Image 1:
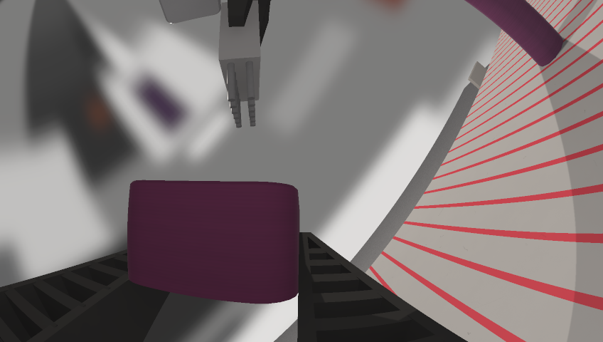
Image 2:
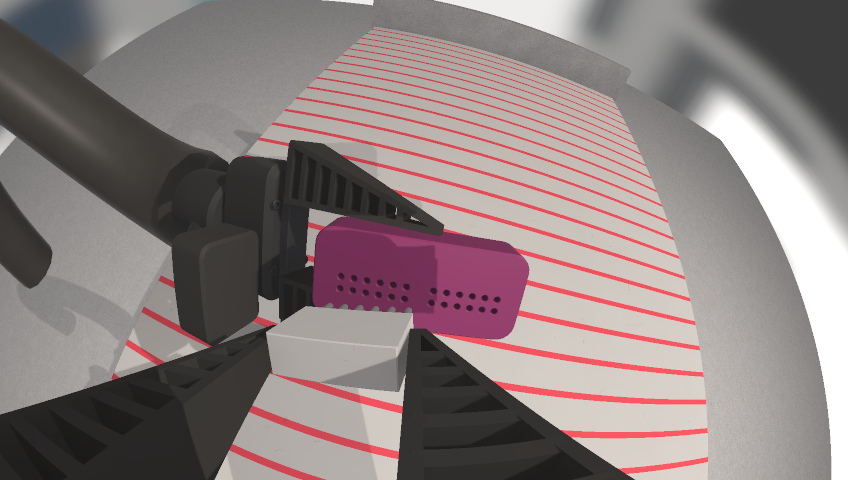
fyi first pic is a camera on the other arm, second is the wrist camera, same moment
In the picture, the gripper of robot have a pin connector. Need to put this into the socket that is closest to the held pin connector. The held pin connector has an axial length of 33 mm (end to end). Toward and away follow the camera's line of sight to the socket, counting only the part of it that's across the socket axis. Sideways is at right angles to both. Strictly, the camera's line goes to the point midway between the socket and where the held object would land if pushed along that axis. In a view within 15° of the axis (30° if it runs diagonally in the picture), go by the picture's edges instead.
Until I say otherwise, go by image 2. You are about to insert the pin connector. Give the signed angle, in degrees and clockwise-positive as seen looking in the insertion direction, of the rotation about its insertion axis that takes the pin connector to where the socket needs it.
+10°
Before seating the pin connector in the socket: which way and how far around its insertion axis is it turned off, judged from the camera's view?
counterclockwise 10°
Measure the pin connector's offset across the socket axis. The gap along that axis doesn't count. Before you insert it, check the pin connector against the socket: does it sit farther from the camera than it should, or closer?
Closer
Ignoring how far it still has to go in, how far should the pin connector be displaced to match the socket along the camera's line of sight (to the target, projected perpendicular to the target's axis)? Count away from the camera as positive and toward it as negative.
+1.6 mm
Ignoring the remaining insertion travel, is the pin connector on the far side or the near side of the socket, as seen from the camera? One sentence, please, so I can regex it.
It is on the near side.
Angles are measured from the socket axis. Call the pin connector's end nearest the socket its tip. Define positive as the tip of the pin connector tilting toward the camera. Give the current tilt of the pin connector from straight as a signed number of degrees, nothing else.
-5
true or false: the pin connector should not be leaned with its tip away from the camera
true
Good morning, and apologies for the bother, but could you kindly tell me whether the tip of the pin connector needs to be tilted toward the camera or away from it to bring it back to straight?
Toward
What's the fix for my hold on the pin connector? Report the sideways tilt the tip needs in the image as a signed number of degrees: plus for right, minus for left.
-9°
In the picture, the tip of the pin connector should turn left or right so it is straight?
left
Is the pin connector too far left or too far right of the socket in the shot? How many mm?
Right, 2.0 mm
